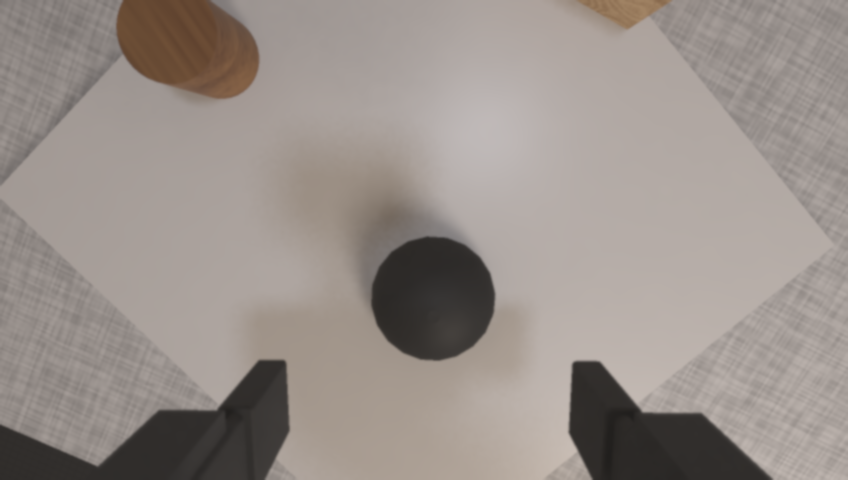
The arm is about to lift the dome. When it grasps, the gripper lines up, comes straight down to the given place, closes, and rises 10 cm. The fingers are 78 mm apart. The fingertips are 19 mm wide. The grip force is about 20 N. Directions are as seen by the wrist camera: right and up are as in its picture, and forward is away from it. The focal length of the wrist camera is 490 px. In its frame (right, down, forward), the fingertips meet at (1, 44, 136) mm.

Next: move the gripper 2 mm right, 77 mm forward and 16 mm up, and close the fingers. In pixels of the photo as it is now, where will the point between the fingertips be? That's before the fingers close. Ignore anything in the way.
(431, 304)

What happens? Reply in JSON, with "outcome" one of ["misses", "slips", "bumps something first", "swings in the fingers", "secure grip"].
{"outcome": "secure grip"}

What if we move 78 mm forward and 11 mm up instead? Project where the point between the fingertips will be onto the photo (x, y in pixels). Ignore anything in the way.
(427, 314)

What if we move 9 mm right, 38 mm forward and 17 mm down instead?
(454, 409)

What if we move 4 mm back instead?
(428, 402)

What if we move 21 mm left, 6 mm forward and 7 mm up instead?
(357, 366)
